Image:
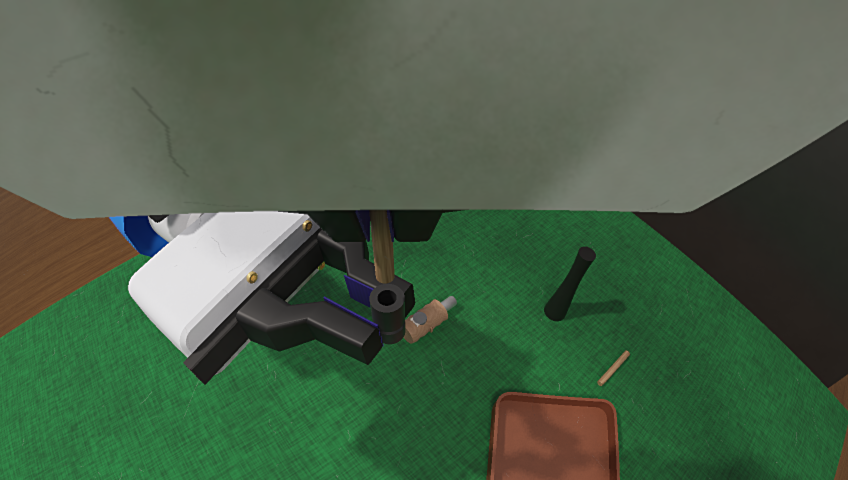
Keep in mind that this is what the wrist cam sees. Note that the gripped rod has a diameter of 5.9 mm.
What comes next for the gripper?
It's lined up and straight, so push it straight in.
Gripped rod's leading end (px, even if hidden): [385, 276]
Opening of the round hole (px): [387, 297]
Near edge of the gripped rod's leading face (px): [385, 283]
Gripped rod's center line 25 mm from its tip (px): [381, 220]
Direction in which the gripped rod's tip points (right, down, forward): [-0.02, 0.67, 0.74]

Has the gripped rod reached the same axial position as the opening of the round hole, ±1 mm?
No
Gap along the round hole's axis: 0.0116 m
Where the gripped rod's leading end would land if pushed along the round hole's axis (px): [387, 297]
